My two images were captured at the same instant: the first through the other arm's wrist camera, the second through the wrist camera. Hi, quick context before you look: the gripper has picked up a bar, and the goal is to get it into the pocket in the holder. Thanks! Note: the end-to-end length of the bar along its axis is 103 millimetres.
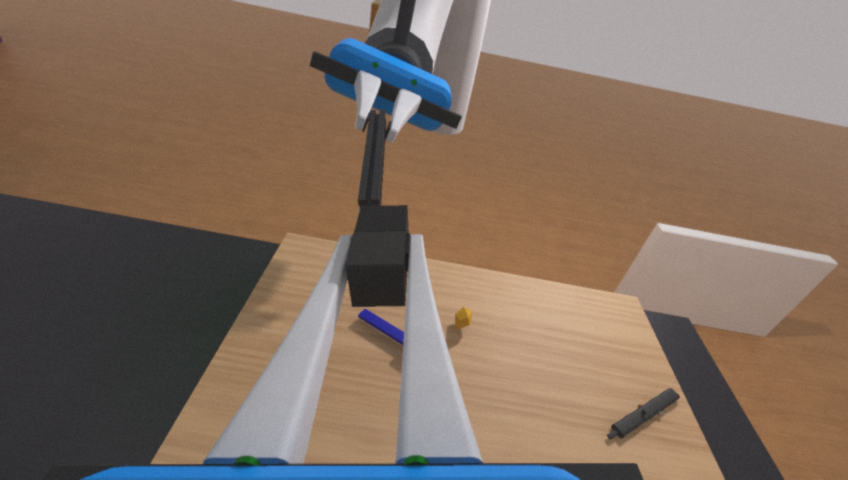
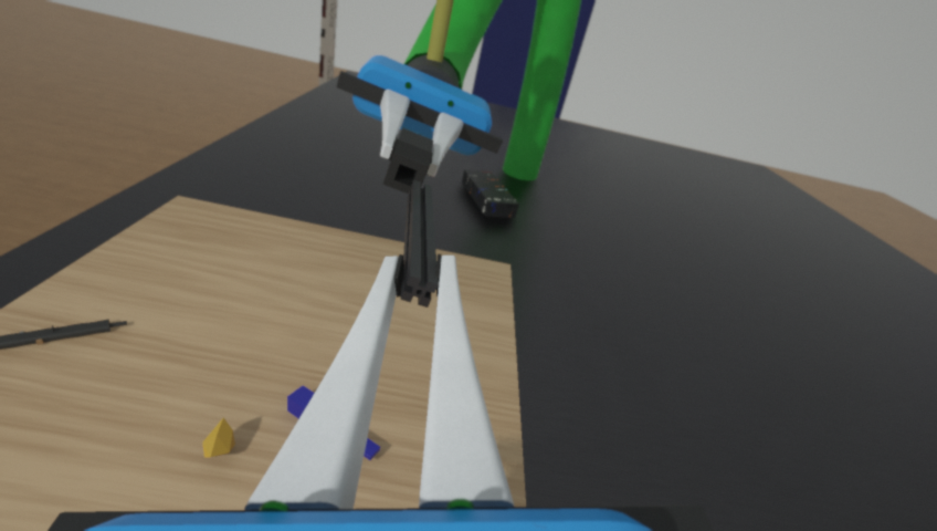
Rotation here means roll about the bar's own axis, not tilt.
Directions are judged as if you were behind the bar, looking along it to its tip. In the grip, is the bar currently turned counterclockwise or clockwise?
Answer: clockwise

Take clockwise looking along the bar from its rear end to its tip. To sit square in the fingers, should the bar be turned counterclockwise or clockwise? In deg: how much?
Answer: counterclockwise, 25 degrees

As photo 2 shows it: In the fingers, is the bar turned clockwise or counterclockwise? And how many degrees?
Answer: clockwise, 25 degrees
